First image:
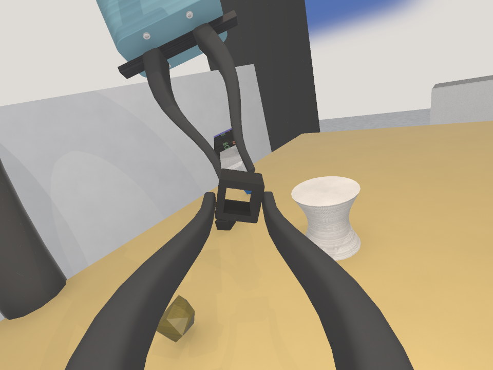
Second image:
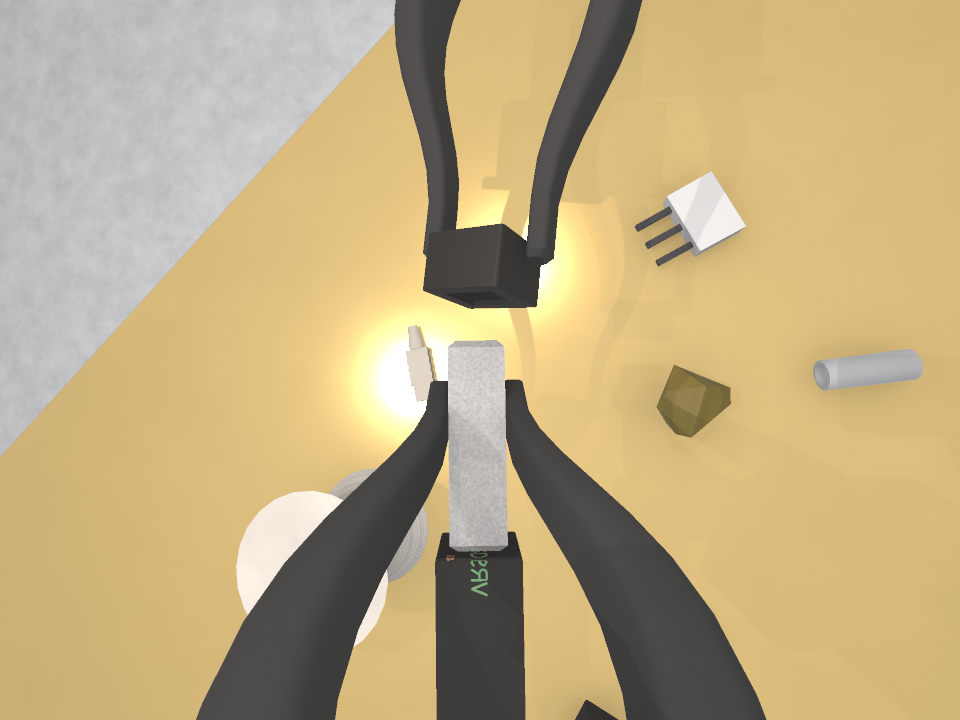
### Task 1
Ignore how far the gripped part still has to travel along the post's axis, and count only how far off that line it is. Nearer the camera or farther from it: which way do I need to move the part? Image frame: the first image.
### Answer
Nearer the camera.

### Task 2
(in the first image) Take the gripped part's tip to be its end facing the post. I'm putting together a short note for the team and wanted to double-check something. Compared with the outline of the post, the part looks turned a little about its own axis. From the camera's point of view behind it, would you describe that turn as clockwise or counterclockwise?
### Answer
Clockwise

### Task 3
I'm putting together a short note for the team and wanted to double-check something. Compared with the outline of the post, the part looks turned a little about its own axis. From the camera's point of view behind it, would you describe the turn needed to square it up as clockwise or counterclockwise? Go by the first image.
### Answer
Counterclockwise

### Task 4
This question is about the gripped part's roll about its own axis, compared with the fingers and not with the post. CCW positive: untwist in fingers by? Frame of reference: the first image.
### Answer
+9°

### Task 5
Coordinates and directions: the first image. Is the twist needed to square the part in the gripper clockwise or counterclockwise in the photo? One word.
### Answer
counterclockwise

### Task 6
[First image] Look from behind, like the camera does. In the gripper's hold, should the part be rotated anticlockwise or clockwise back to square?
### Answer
It should be rotated anticlockwise by 9 degrees.

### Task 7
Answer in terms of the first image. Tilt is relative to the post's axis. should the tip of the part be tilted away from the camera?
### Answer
yes

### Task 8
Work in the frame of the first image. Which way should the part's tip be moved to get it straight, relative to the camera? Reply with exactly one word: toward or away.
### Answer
away

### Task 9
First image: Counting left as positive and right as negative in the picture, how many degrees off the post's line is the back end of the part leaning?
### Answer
6°

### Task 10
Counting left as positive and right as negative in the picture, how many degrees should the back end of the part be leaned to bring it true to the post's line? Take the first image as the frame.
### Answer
-6°

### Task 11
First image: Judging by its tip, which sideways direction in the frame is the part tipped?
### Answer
Right
